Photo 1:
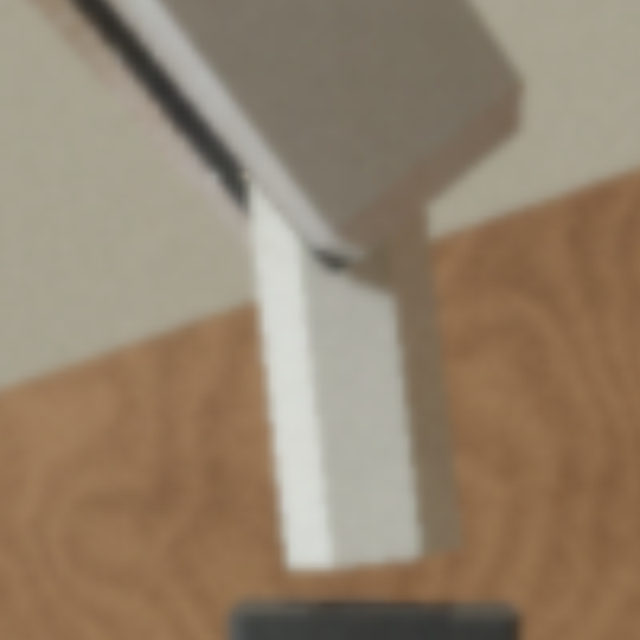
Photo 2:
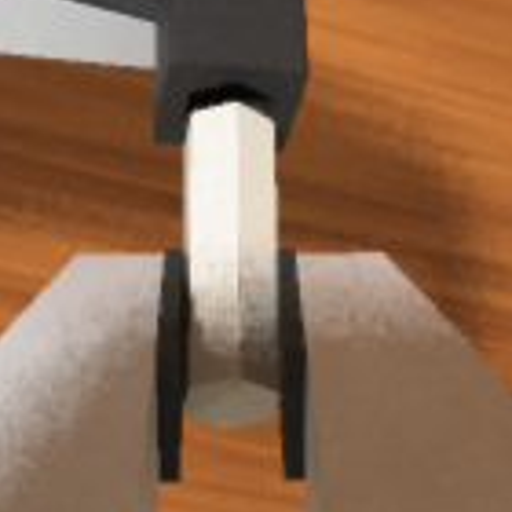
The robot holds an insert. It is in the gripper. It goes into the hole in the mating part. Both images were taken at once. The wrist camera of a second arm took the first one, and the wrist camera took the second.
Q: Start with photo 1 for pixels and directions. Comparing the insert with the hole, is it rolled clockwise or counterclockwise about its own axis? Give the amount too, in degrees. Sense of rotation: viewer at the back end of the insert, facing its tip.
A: 0°

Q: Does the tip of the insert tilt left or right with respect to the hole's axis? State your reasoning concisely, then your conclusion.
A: Tip at [376, 557]
10 mm back along its center line: [351, 330]
If it were straight, that would be at [377, 329]
The difference has a component of 26.0 px left
At about 22.83 px/mm, that's 26.0 / 22.83 = 1.1 mm
Its back end leans asin(1.1 / 10) = 6° that way, so its tip points right
Answer: Right

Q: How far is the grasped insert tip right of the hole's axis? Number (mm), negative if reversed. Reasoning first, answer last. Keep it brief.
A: Tip at [376, 557], hole at [375, 607]
Gap along the axis ≈ 2.2 mm
Pushed straight in, it lands at [375, 607]
Its miss has a component of 0.3 px right
Scale that way ≈ 22.81 px/mm
Offset = 0.3 / 22.81 = 0.0 mm
Answer: 0.0

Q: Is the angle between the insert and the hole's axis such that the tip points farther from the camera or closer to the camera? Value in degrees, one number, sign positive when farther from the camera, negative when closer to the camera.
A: 1

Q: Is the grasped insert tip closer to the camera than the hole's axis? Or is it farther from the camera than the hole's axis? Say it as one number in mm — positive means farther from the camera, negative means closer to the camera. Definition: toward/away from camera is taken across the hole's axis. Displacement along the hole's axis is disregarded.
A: 0.0

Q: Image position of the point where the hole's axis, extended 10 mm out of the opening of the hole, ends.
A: [377, 379]

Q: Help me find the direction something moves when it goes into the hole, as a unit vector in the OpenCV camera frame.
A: [-0.01, 1.00, -0.02]

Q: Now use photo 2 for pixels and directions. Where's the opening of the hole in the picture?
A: [228, 109]

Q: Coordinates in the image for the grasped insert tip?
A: [229, 131]

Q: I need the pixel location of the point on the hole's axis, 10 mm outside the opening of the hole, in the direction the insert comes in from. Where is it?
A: [229, 215]

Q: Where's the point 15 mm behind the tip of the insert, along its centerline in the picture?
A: [230, 285]

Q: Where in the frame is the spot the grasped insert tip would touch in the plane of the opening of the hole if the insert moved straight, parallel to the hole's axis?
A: [228, 109]

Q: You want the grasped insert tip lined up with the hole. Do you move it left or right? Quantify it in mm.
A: 0.0 mm
